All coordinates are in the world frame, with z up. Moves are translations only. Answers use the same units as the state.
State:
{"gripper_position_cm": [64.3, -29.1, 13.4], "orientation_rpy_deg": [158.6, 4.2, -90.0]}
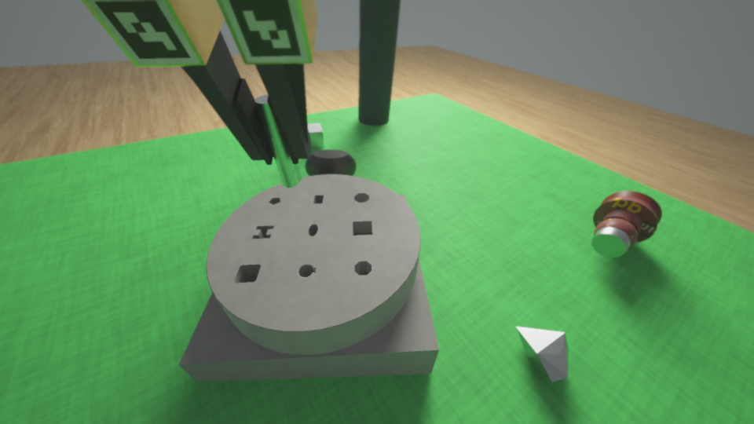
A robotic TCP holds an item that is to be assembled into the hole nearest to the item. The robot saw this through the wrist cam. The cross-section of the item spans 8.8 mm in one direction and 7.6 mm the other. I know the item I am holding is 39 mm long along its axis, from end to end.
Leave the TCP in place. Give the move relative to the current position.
[0.0, 0.0, 0.0]
